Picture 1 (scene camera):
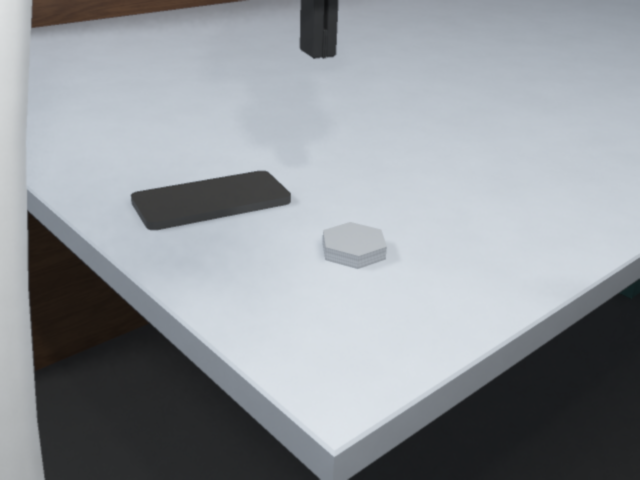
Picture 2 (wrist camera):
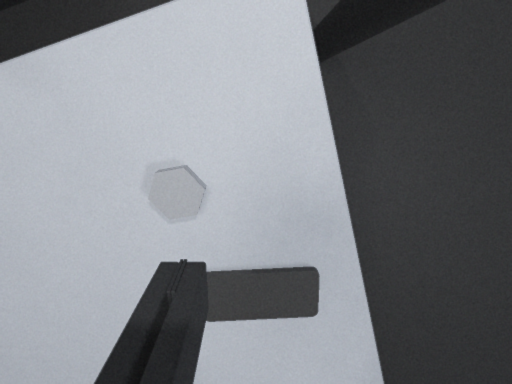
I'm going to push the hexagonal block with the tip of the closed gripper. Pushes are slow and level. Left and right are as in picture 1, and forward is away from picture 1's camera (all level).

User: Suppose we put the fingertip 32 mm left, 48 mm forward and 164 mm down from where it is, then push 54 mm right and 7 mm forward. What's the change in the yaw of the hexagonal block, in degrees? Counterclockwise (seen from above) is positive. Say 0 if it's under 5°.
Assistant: -24
